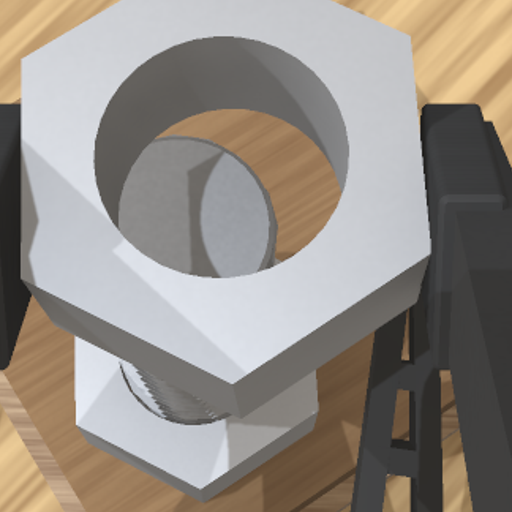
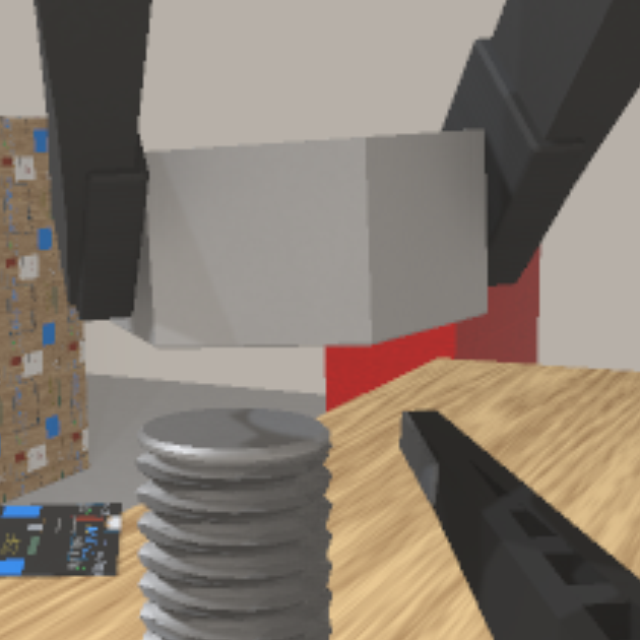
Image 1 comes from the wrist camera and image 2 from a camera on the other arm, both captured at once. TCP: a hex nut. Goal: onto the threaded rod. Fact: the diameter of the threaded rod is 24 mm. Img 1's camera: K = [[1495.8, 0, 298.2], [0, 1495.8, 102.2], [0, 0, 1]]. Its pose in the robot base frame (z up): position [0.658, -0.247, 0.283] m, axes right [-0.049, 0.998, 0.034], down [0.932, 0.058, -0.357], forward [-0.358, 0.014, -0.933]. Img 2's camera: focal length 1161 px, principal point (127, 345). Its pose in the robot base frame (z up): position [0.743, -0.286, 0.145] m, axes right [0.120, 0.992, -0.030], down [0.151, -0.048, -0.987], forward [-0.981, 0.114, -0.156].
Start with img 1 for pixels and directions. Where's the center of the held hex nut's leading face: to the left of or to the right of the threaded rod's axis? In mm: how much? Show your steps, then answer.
Lower end at (231, 214), threaded rod at (176, 226)
Gap along the axis ≈ 13.1 mm
Pushed straight on, it lands at (232, 246)
Its miss has a component of 53.3 px to the right
Scale that way ≈ 8.55 px/mm
Offset = 53.3 / 8.55 = 6.2 mm
Final answer: right, 6.2 mm
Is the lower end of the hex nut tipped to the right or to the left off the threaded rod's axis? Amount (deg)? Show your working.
Lower end at (231, 214)
20 mm back along its center line: (221, 154)
If it were straight, that would be at (229, 154)
The difference has a component of 7.7 px to the left
At about 10.39 px/mm, that's 7.7 / 10.39 = 0.7 mm
Its tail end leans asin(0.7 / 20) = 2° that way, so its lower end points to the right
Final answer: right, 2°
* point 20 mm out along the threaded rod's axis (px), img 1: (168, 173)
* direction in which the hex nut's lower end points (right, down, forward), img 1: [0.00, 0.36, 0.93]
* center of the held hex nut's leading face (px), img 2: (290, 318)
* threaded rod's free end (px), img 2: (232, 426)
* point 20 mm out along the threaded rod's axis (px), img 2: (230, 260)
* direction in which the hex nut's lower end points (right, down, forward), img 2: [0.07, 0.98, 0.16]
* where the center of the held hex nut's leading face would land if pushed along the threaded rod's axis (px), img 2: (290, 427)
